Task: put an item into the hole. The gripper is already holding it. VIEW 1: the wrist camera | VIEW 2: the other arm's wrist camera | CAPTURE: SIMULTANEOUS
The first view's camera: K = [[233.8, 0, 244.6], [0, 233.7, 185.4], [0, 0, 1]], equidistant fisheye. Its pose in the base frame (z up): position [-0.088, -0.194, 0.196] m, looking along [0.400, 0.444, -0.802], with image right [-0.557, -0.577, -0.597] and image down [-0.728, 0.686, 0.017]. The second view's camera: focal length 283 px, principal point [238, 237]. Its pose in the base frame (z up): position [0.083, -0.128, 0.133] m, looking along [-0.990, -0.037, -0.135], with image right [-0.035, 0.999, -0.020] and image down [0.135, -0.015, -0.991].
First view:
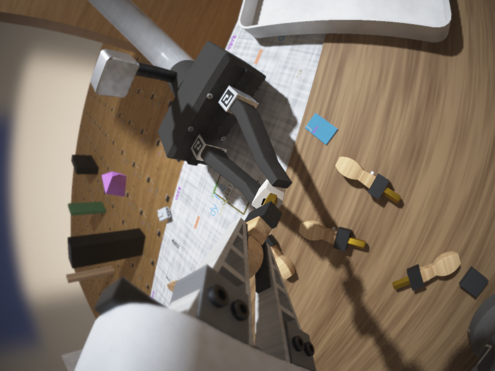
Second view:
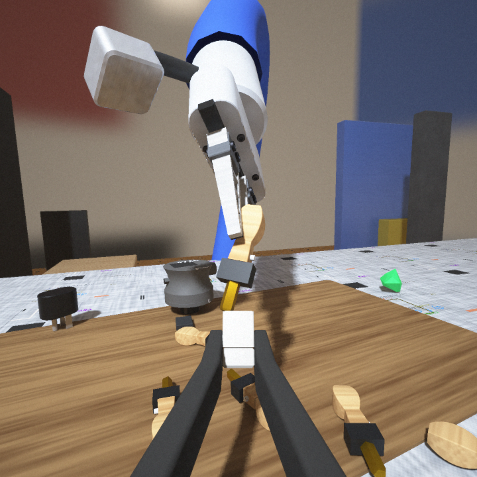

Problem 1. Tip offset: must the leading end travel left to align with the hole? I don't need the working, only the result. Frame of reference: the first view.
Yes
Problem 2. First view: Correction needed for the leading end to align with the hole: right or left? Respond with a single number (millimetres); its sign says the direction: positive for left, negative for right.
2
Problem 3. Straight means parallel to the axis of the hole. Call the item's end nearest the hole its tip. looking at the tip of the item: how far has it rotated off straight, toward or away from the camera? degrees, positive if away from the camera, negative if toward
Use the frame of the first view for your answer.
-14°
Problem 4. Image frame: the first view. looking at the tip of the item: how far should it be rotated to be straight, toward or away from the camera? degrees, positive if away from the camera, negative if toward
+14°
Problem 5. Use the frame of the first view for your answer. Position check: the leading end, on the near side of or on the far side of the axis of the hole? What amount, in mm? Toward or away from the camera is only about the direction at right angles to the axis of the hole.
6 mm to the near side
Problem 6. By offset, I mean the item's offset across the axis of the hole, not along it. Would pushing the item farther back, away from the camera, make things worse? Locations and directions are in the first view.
No
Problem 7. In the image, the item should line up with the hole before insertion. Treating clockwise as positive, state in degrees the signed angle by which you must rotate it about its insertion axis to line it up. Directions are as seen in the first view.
-14°
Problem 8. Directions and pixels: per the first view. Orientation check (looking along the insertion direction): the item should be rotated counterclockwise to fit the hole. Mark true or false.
True
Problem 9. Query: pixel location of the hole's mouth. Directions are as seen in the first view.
[267, 203]
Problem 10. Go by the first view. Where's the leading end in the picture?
[273, 197]
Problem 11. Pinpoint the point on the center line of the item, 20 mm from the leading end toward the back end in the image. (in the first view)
[261, 219]
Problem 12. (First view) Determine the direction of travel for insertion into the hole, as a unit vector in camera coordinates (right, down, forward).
[0.24, -0.37, 0.89]
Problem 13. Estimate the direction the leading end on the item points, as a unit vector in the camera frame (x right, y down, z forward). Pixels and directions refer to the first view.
[0.38, -0.55, 0.75]
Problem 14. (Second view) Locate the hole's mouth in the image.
[238, 313]
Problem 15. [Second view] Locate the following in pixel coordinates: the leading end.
[225, 311]
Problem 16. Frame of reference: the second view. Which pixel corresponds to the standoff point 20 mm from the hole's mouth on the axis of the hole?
[238, 272]
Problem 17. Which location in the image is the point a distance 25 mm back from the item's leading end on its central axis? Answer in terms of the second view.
[239, 263]
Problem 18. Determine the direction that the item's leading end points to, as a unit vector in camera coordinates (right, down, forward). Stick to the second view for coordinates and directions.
[-0.26, 0.90, -0.36]
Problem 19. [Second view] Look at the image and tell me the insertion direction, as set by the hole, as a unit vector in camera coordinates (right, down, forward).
[0.00, 0.93, -0.37]
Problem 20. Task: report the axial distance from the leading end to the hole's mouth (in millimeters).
1
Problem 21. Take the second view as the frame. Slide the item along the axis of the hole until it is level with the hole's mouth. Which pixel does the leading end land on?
[225, 313]
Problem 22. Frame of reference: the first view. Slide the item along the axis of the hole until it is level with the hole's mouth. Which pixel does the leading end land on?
[273, 196]
